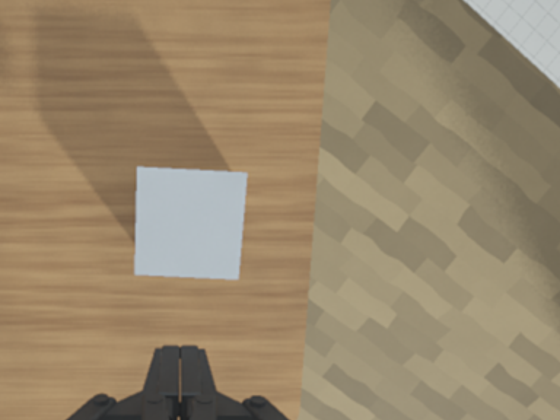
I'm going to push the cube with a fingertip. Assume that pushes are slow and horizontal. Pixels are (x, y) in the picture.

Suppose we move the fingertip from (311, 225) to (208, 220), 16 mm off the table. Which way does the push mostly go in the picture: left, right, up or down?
left

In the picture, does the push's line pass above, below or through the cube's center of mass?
Through it

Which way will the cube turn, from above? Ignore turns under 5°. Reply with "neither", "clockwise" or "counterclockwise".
neither
